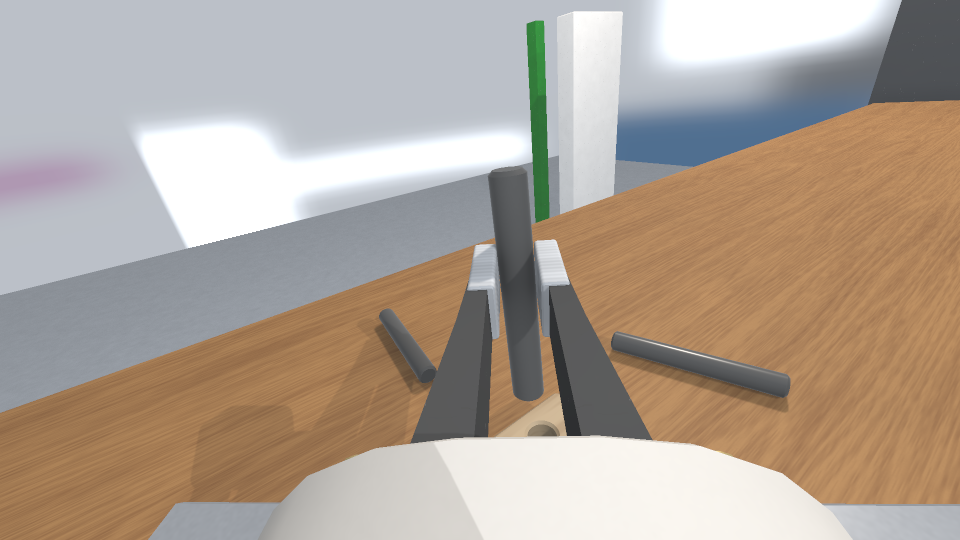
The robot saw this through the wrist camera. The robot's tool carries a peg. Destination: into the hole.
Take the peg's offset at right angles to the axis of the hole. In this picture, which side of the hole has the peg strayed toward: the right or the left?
It has strayed toward the left.
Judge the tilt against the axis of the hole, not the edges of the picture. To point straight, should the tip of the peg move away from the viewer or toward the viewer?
away
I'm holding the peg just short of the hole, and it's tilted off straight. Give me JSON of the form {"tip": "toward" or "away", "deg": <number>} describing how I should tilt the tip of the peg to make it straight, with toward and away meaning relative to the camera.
{"tip": "away", "deg": 3}
